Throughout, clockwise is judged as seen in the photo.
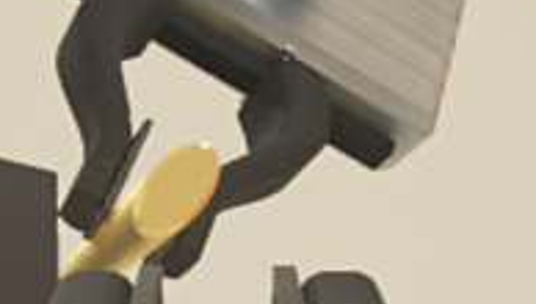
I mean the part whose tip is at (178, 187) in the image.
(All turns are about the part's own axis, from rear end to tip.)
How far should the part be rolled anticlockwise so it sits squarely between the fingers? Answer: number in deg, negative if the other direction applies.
+14
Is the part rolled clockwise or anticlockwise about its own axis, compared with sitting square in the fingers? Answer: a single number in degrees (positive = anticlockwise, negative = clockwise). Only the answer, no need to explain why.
-14
